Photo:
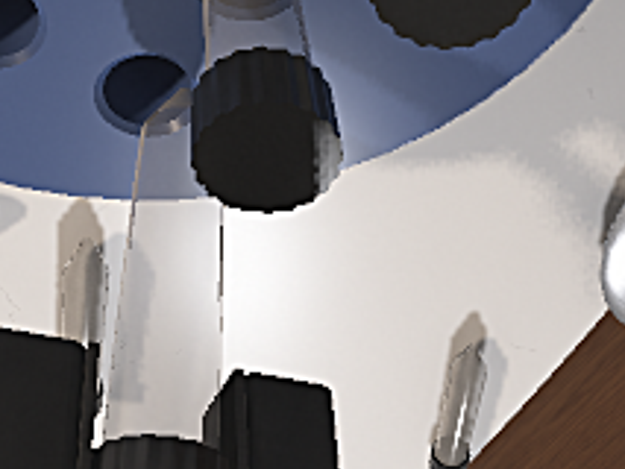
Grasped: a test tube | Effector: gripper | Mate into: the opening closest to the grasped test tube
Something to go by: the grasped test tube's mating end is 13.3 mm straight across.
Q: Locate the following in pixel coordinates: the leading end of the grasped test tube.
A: (186, 95)
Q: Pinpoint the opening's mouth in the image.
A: (147, 96)
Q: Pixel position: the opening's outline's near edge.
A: (148, 59)
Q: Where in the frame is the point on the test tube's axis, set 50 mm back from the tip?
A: (168, 336)
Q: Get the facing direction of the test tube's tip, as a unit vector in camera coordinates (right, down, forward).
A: [0.05, -0.84, 0.54]
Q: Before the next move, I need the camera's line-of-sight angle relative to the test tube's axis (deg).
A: 36°
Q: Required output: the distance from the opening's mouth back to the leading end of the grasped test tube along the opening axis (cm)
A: 0.13 cm
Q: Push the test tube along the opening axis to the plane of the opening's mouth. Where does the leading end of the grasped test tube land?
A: (186, 90)
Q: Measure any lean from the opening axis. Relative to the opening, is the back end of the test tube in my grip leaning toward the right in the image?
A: No
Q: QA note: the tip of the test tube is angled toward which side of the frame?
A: Right
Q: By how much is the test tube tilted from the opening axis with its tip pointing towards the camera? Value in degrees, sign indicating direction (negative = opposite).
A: 0
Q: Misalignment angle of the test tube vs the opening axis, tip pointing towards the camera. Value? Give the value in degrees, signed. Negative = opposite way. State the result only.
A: 0
